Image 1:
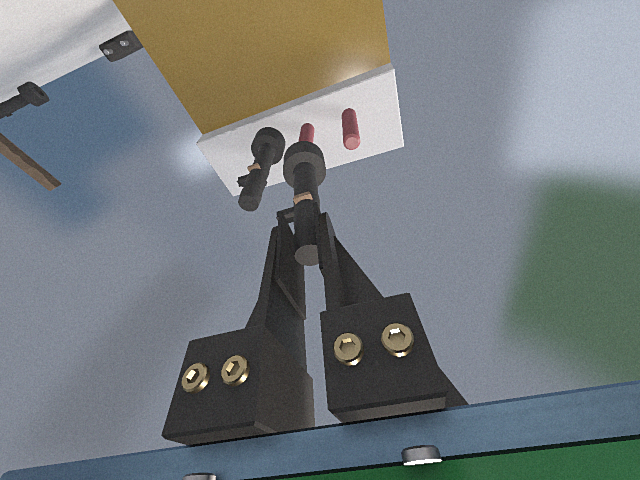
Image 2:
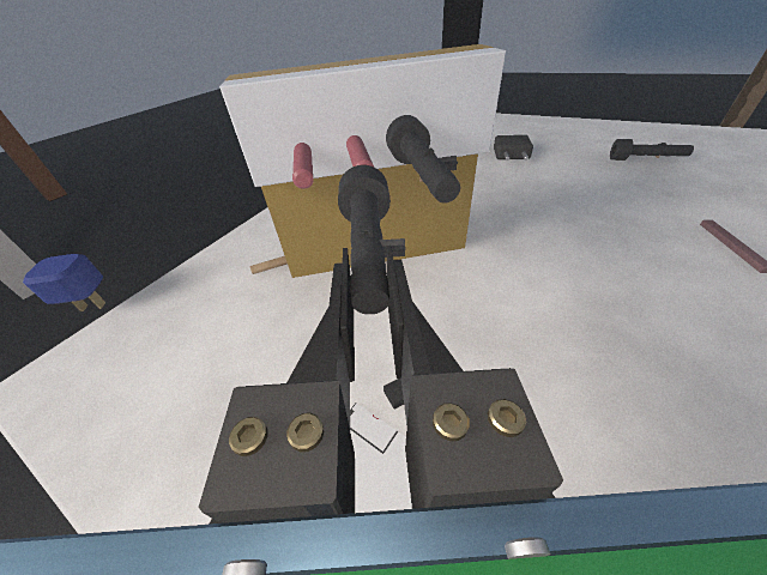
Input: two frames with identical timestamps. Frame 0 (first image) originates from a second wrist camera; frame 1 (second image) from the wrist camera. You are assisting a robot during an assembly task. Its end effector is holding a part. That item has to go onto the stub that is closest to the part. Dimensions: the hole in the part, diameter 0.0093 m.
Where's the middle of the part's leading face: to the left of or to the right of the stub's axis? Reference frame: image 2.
Left
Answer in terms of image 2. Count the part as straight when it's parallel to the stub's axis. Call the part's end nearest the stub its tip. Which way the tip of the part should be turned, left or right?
It should be turned to the left.
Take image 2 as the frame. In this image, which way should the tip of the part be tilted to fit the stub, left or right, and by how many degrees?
Left, 6.8 degrees
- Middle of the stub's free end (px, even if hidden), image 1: [303, 158]
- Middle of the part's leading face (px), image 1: [303, 160]
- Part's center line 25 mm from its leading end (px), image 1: [305, 186]
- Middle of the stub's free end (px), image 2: [364, 171]
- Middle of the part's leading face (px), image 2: [363, 188]
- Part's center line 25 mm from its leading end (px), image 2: [365, 220]
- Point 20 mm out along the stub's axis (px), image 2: [372, 191]
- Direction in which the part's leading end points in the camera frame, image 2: [-0.06, -0.68, 0.73]
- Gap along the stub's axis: 9.6 mm
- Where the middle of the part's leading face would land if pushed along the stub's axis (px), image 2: [360, 179]
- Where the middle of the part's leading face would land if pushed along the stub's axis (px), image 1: [305, 151]
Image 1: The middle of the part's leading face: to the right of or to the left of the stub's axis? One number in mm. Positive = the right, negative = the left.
0.5
